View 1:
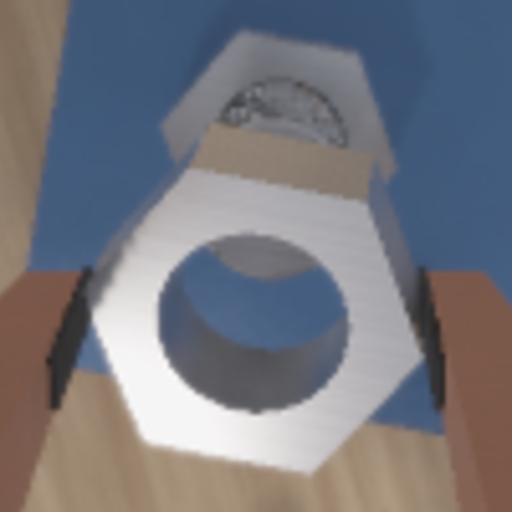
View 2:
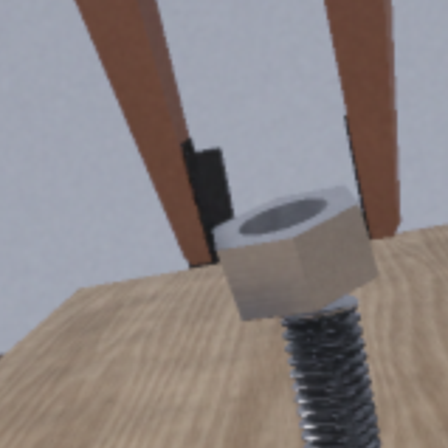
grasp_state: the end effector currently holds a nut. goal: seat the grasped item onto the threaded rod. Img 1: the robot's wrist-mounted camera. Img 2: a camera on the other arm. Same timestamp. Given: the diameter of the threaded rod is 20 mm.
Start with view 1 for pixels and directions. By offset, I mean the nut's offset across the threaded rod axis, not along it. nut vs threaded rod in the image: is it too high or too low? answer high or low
low
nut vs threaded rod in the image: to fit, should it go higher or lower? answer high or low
high
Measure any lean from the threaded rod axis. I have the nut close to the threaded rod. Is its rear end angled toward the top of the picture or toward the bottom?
Bottom
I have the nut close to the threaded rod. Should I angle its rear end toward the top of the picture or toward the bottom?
Top
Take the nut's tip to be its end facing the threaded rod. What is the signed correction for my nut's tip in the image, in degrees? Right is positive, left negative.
-4.8°
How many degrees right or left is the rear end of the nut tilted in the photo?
4.8° left.
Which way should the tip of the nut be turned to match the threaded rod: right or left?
Left
